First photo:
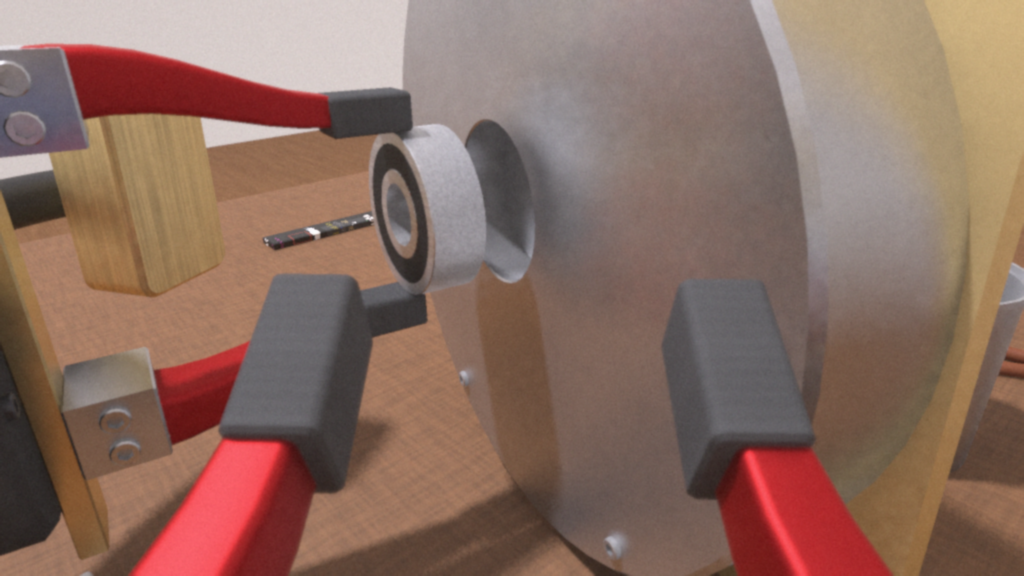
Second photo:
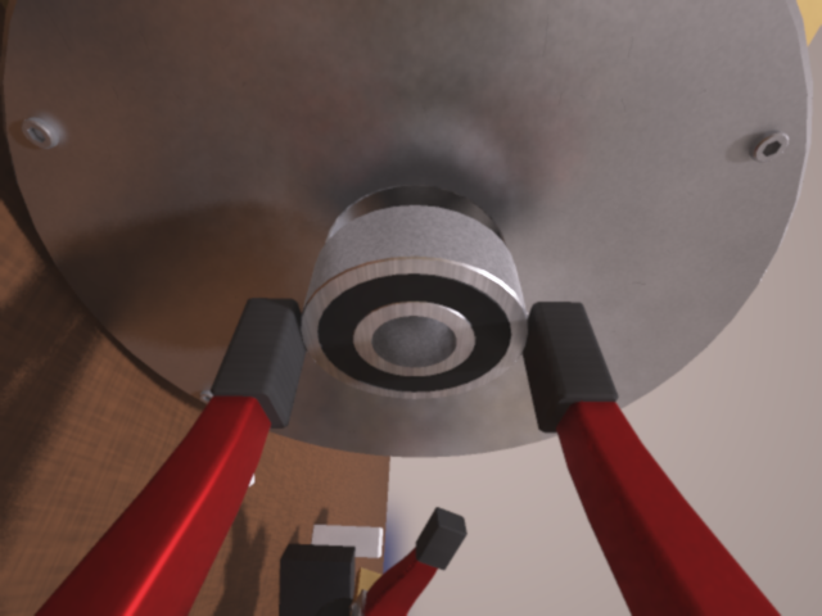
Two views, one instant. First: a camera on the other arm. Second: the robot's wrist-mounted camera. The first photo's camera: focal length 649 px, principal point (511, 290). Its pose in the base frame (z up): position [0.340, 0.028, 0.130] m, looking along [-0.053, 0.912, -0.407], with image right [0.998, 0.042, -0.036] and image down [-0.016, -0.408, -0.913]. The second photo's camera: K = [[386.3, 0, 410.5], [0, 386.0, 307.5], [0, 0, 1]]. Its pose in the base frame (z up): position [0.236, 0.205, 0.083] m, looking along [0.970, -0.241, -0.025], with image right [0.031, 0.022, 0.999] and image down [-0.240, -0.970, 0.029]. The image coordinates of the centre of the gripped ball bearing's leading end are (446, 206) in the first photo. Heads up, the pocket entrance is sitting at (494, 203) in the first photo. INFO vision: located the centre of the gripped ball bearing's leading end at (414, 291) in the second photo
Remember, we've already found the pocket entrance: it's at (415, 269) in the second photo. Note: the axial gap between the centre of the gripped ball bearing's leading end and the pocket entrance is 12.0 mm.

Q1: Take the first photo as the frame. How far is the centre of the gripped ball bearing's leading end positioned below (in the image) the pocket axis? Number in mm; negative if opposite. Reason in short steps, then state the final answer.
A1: Leading end at (446, 206), pocket at (494, 203)
Gap along the axis ≈ 12.0 mm
Pushed straight in, it lands at (488, 198)
Its miss has a component of 5.2 px toward the top of the picture
Scale that way ≈ 3.82 px/mm
Offset = 5.2 / 3.82 = 1.4 mm
=> -1.4
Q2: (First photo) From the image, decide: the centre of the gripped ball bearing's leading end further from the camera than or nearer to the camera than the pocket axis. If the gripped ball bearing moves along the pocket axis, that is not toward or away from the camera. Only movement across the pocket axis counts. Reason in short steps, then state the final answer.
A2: The first photo: leading end at (446, 206), pocket at (494, 203)
The second photo: leading end at (414, 291), pocket at (415, 269)
Let g be the gap along the axis, d the offset away from the first photo's camera, and s the offset downward in the first photo
s ≈ -1.4 mm
In the first photo it looks 12.3 mm out along the axis: 0.91 g + 0.41 d = 12.3
In the second photo it looks 4.5 mm out along the axis: 0.62 g - 0.74 d + 0.26 s = 4.5
Solving: g = 12.0 mm, d = 3.4 mm
=> further
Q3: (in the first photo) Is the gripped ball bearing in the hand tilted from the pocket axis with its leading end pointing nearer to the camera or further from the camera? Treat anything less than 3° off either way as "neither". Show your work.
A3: Leading end at (446, 206)
10 mm back along its center line: (411, 212)
If it were straight, that would be at (410, 212)
The difference has a component of 0.8 px nearer to the camera
At about 1.16 px/mm, that's 0.8 / 1.16 = 0.7 mm
Its rear end leans asin(0.7 / 10) = 4° that way, so its leading end points further from the camera
=> further
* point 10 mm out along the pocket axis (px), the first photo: (459, 209)
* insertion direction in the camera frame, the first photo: [0.89, -0.22, 0.41]
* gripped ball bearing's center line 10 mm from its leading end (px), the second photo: (414, 329)
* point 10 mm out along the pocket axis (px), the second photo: (413, 298)
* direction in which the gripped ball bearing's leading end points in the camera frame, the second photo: [0.02, -0.74, 0.67]
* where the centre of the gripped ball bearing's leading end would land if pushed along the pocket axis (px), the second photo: (416, 257)
